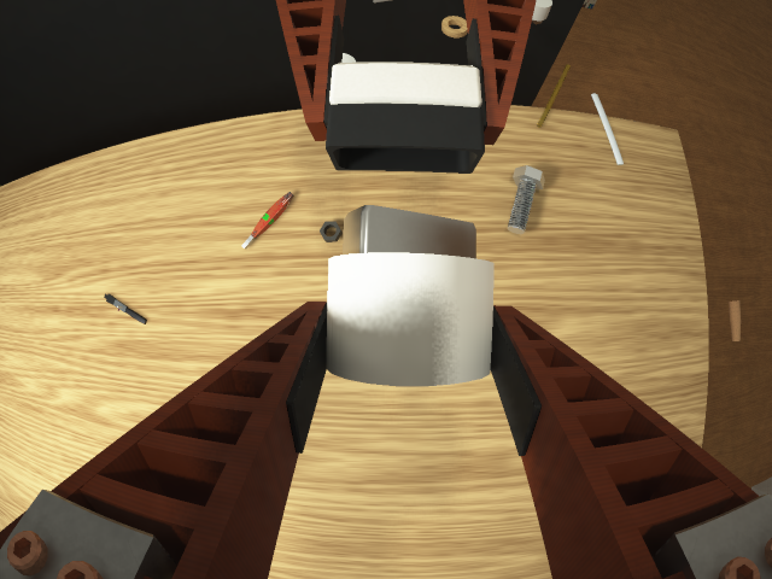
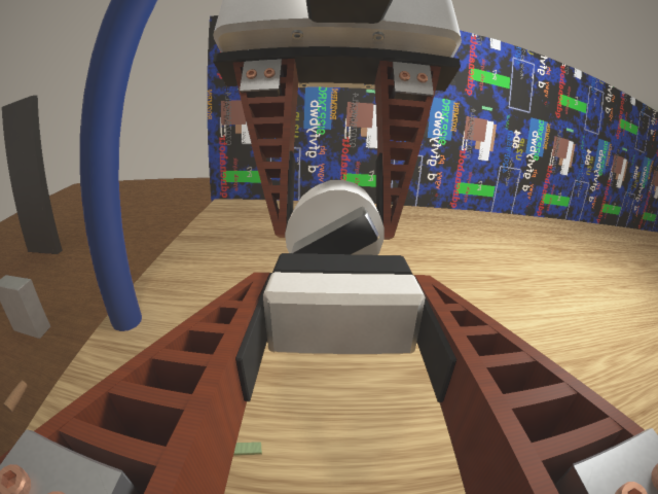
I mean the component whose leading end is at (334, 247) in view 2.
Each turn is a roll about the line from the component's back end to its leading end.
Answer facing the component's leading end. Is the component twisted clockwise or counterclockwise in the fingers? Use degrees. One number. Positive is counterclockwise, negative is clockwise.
31
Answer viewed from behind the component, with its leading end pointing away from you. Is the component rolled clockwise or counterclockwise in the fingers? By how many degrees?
clockwise, 31°
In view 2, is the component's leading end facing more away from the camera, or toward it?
toward
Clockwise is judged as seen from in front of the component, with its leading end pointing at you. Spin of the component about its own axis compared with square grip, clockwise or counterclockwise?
counterclockwise
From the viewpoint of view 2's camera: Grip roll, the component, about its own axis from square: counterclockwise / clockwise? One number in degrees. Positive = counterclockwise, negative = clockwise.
31
